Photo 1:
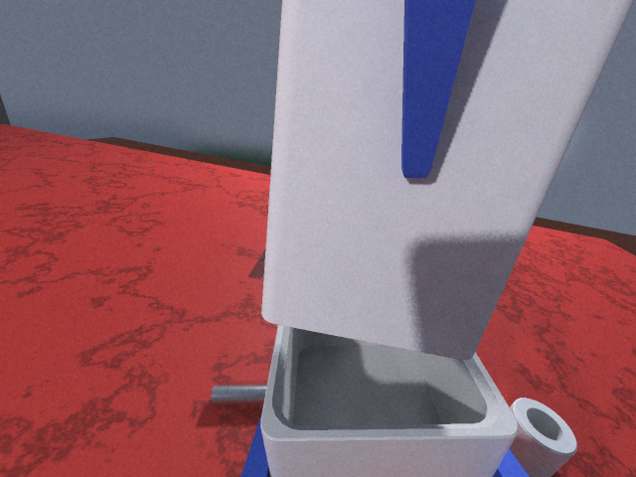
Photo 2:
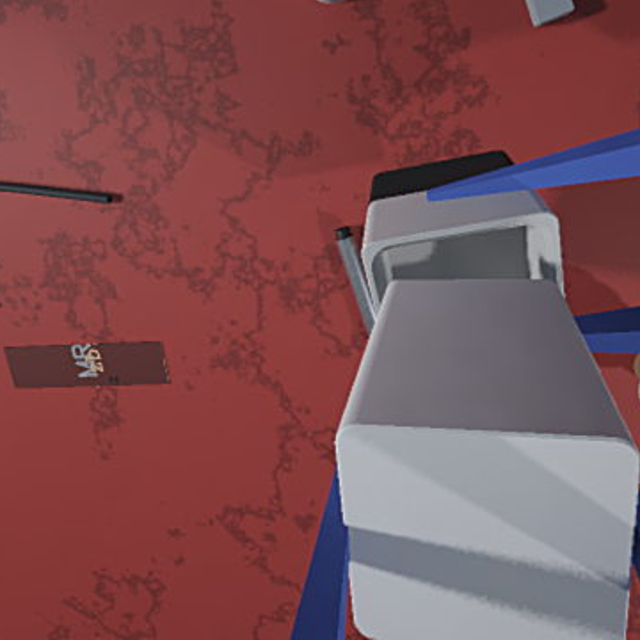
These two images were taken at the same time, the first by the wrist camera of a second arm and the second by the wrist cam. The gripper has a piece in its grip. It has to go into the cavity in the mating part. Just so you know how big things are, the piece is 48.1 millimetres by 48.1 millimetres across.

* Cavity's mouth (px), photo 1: [370, 334]
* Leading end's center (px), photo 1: [362, 285]
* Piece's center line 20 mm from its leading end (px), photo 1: [376, 221]
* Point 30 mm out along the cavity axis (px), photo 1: [377, 252]
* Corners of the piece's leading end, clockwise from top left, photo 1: [298, 242], [424, 263], [479, 364], [256, 322]
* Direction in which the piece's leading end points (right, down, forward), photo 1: [-0.14, 0.92, 0.37]
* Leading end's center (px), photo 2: [471, 355]
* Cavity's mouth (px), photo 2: [469, 310]
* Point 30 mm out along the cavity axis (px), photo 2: [485, 374]
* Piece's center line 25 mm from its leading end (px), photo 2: [474, 410]
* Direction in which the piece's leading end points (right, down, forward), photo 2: [0.16, -0.26, 0.95]
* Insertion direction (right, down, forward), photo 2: [0.03, -0.39, 0.92]
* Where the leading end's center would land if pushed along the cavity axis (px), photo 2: [464, 320]
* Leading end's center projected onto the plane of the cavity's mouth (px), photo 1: [359, 328]
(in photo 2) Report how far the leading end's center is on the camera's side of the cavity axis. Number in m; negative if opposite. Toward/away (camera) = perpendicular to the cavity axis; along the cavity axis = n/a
-0.003
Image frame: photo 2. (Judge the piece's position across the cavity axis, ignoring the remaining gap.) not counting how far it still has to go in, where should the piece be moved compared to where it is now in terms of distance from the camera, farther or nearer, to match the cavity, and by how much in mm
nearer, 3 mm
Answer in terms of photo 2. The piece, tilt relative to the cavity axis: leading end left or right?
Right
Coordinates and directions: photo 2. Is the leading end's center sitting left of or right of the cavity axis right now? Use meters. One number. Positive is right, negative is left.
-0.002
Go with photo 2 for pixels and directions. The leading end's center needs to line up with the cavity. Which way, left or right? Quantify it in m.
0.002 m right
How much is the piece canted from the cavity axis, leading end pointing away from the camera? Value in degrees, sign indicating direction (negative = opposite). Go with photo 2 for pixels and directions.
9
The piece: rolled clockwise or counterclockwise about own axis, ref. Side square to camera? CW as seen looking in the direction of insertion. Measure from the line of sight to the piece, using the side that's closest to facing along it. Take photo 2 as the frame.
Clockwise
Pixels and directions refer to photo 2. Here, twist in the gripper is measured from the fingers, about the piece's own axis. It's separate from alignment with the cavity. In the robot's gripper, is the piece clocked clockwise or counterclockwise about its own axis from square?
Counterclockwise
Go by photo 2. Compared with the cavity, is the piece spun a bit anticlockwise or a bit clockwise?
clockwise
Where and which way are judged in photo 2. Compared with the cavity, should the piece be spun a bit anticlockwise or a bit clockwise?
anticlockwise
